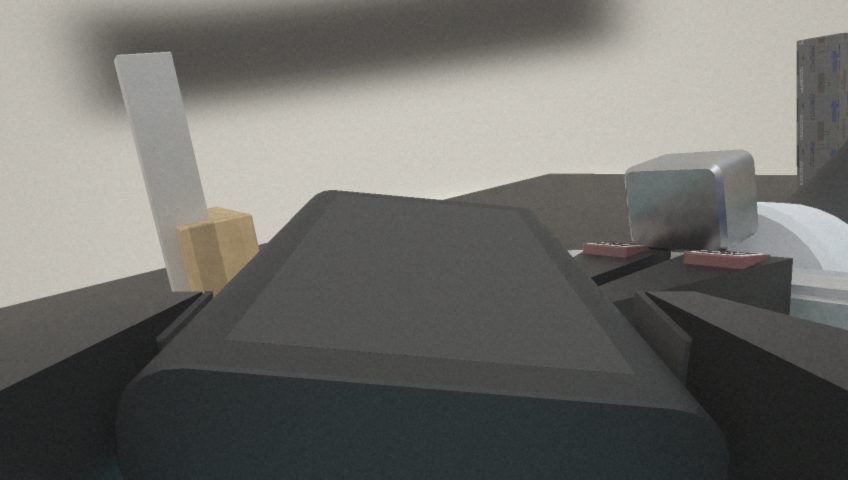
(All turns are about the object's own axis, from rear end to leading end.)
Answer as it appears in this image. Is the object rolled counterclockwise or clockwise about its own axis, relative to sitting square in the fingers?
clockwise
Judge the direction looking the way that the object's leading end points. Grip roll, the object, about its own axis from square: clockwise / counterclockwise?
clockwise
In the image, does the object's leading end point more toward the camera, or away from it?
away
